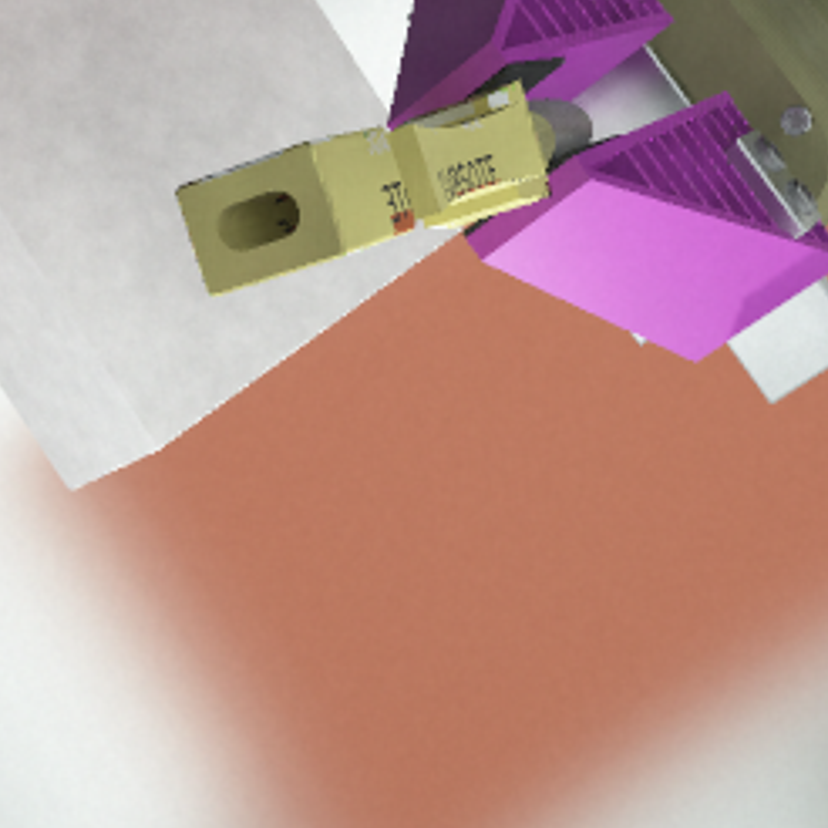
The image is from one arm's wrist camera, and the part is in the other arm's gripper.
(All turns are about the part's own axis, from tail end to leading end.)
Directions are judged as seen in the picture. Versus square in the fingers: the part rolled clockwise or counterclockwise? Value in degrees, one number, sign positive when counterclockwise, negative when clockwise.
-18
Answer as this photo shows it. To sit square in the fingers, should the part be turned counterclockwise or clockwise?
Counterclockwise
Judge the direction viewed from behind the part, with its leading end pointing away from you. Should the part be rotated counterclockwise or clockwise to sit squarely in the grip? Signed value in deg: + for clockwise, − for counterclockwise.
+18
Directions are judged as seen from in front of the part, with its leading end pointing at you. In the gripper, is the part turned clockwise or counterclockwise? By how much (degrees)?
18° clockwise
